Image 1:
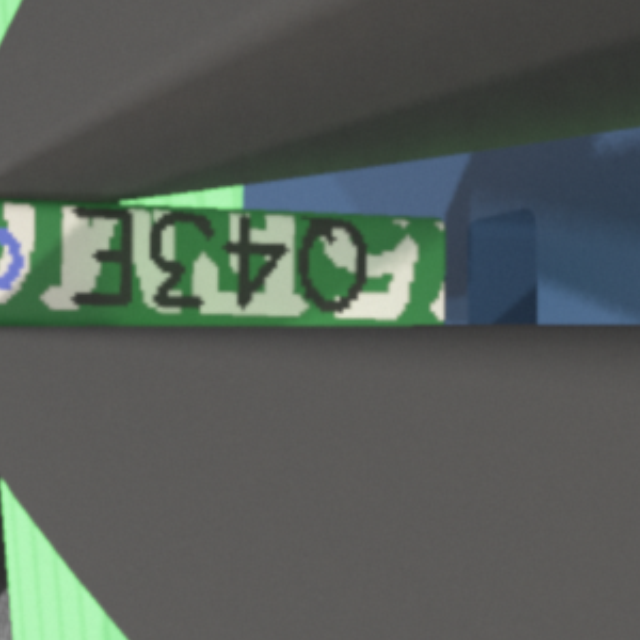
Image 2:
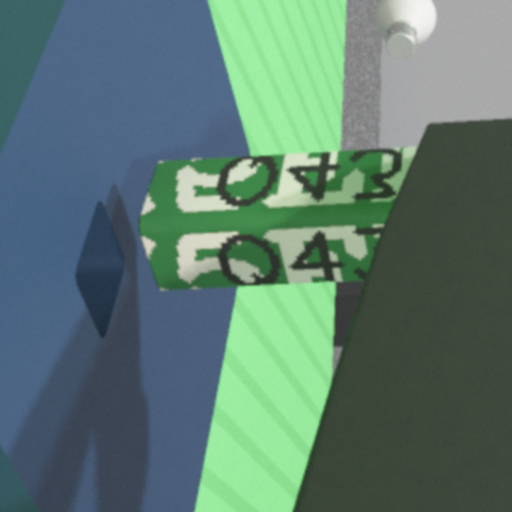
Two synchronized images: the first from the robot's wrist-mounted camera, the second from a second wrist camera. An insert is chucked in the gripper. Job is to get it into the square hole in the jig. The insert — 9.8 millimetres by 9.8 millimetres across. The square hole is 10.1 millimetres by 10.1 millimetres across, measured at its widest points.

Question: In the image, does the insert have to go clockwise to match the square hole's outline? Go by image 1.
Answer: No.
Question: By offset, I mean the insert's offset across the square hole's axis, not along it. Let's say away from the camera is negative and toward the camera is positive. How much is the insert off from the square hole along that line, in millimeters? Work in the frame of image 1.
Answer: -5.3 mm
